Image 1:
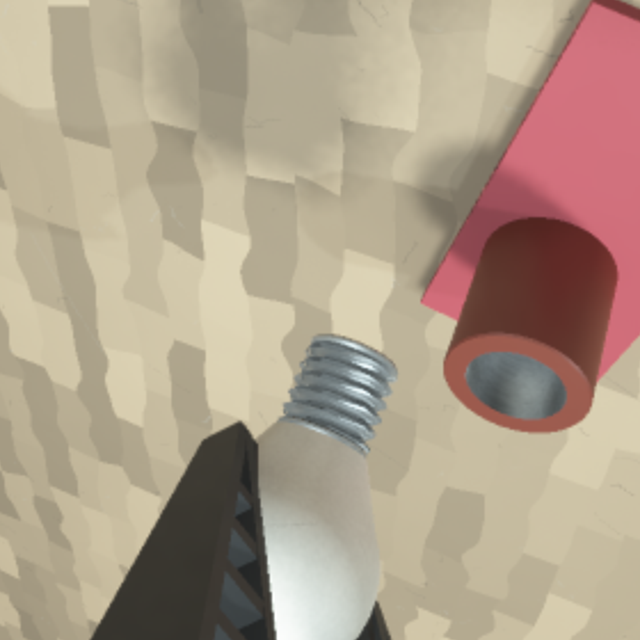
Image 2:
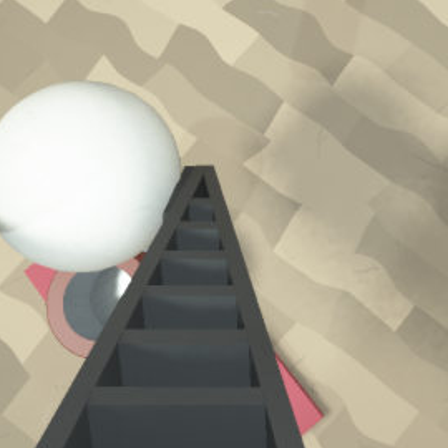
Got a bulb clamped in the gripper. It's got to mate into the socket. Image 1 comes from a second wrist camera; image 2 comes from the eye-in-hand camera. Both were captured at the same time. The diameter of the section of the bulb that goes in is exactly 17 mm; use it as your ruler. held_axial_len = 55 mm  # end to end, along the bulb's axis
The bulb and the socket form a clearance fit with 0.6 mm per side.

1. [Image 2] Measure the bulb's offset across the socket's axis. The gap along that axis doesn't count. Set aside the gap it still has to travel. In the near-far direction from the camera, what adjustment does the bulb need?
Move it farther from the camera.

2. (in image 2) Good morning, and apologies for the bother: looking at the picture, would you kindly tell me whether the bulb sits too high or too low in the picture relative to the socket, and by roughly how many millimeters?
Too high, by 15.0 mm

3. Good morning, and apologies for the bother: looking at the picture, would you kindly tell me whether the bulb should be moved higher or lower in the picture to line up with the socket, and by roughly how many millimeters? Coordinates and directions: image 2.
Lower, by 15.0 mm

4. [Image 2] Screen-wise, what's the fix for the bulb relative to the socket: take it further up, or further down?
Take it further down on the screen.

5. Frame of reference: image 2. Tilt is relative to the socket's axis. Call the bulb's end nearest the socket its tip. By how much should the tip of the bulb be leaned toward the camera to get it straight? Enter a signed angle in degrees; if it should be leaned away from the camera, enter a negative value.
-14°

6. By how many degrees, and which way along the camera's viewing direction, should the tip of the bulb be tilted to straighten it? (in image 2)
14° away from the camera

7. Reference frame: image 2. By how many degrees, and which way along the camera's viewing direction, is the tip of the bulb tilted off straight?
14° toward the camera

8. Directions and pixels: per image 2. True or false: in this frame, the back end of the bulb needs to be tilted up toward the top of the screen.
False

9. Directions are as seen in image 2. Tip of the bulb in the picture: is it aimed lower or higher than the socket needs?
lower
